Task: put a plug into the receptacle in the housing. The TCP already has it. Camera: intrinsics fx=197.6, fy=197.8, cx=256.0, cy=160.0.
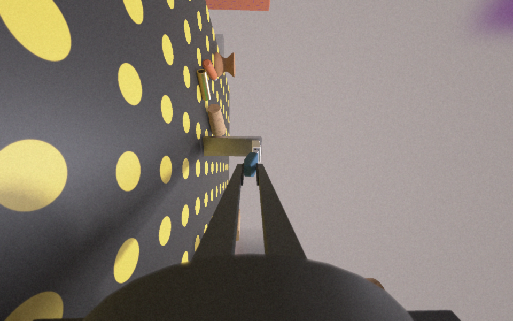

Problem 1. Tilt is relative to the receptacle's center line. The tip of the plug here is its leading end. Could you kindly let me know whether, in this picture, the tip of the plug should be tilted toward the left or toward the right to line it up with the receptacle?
The tip should be tilted toward the left.

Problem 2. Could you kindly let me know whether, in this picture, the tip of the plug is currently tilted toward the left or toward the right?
The tip is tilted toward the right.
